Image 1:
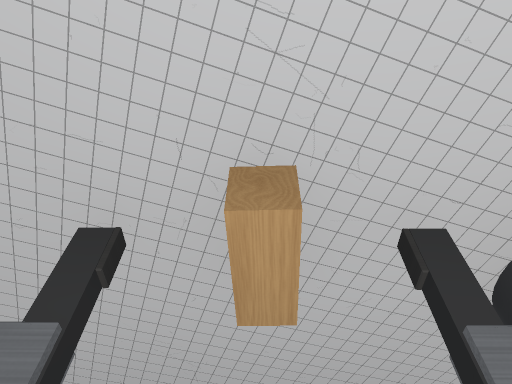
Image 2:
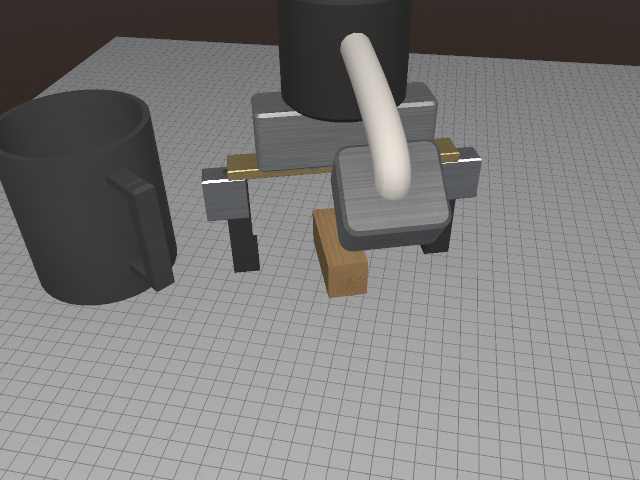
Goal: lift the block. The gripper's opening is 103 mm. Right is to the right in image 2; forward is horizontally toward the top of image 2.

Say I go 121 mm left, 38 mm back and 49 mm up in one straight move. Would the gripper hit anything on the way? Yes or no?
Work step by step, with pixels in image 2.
Path of the gripper's tip: (341, 258) to (117, 234)
Height above the table: 9 mm to 58 mm
After 31 mm, a finger hits the mug at (145, 187).
Answer: Yes
